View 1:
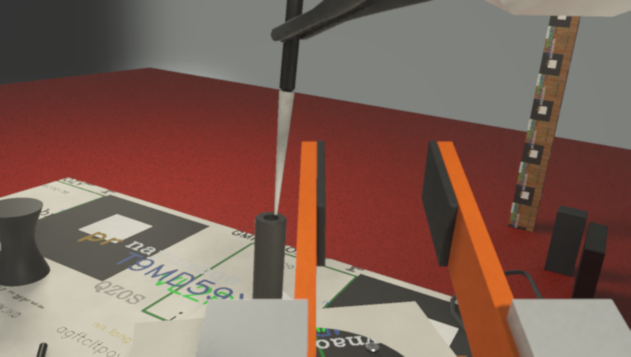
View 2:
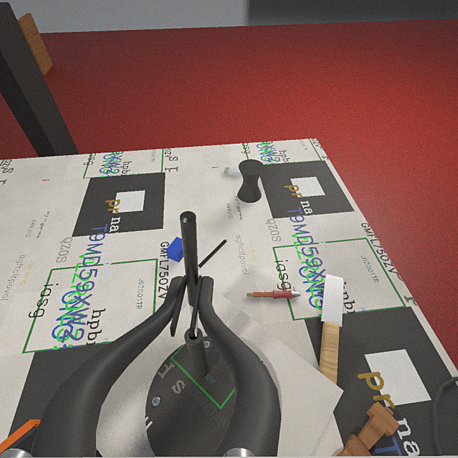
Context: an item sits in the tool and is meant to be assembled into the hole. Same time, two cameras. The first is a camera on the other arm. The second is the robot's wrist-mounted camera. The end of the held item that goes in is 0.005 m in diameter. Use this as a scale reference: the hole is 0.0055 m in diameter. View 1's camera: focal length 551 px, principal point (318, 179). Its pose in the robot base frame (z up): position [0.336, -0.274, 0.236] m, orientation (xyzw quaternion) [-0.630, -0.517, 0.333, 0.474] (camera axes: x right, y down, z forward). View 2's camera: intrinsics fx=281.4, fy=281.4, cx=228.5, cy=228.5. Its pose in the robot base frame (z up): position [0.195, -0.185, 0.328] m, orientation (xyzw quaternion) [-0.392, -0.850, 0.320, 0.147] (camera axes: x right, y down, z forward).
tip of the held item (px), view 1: (275, 214)
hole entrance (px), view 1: (271, 217)
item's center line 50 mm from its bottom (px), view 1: (288, 70)
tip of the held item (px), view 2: (196, 335)
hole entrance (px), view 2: (193, 335)
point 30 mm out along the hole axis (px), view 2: (187, 313)
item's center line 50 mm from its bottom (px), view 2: (193, 295)
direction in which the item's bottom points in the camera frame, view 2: [-0.06, 0.66, 0.75]
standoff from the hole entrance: 1 mm
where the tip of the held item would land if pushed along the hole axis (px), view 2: (196, 336)
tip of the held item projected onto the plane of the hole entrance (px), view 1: (275, 216)
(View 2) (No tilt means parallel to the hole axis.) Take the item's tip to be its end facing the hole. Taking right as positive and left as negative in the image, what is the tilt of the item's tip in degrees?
-3°
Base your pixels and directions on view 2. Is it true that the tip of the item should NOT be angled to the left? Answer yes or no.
yes
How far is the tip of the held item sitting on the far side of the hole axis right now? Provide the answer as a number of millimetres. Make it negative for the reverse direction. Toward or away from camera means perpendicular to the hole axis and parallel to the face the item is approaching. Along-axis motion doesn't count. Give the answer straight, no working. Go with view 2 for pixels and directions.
-1
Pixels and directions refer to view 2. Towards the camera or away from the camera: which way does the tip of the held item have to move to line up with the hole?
away
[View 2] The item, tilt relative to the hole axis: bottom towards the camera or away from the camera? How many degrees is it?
away, 1 degree
